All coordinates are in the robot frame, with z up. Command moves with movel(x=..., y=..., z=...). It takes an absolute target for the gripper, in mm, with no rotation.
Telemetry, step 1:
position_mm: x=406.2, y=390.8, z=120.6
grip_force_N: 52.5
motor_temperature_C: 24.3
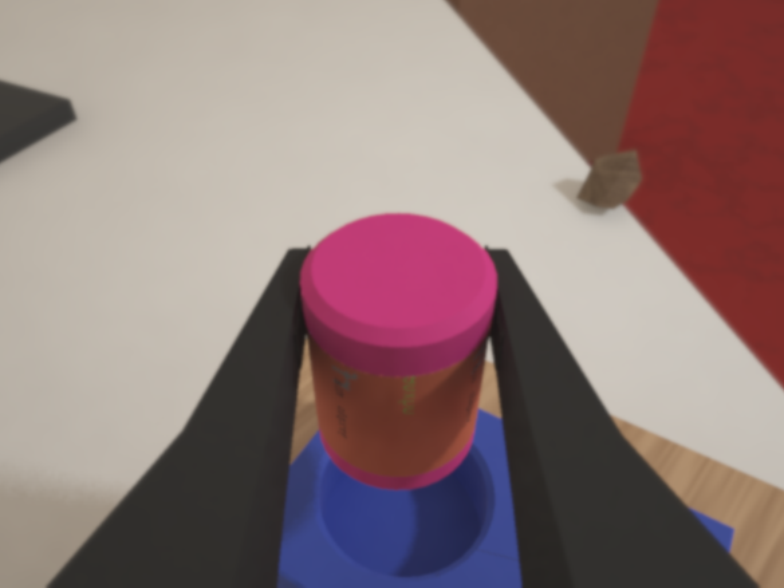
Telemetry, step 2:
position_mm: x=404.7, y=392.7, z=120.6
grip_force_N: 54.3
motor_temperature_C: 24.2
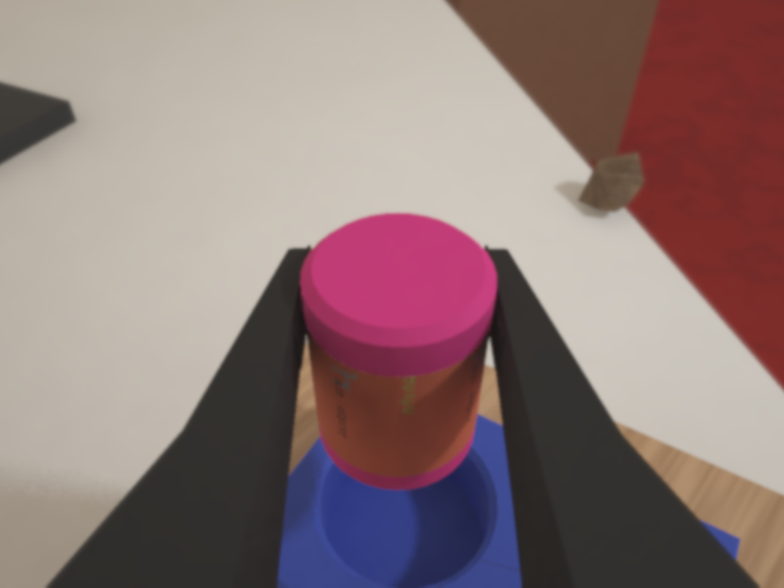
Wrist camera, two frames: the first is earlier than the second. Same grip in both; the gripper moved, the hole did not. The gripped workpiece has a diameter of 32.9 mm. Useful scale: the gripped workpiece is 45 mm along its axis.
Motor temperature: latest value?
24.2 C

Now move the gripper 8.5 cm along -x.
movel(x=319.7, y=392.7, z=120.6)

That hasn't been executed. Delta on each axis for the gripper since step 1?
x=-1.5, y=1.9, z=0.0

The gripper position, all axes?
x=404.7, y=392.7, z=120.6
